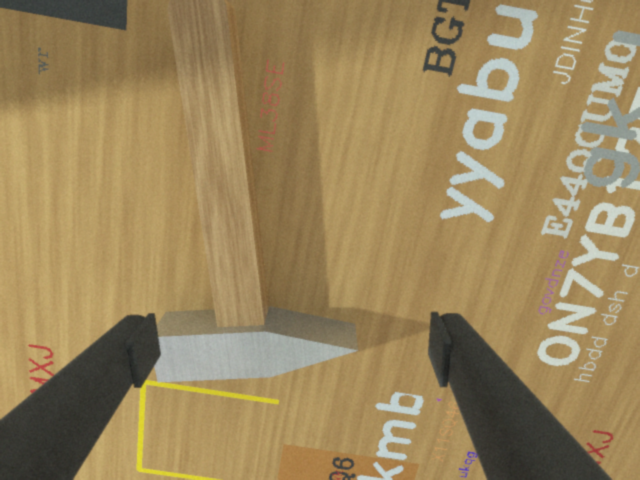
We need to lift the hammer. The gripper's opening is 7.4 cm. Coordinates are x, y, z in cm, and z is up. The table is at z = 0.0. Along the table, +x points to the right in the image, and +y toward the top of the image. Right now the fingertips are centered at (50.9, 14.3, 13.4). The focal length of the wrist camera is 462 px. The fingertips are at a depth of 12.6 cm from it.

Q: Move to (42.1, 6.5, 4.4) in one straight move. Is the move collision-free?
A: Yes.

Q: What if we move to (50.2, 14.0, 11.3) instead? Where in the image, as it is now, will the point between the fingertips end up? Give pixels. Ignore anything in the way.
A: (276, 309)

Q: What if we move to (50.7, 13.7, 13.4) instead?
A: (284, 354)
